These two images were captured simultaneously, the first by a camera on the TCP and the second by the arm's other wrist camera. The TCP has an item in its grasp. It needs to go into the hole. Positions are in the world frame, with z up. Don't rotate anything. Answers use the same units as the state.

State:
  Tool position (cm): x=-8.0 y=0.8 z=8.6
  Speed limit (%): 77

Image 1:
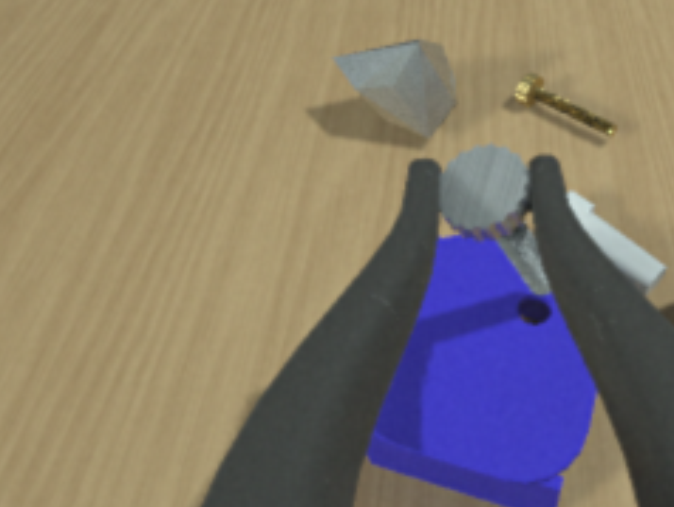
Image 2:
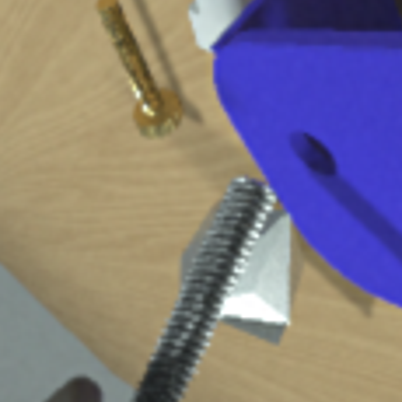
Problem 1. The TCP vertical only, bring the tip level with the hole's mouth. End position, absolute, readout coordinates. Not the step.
x=-8.0 y=0.8 z=7.7
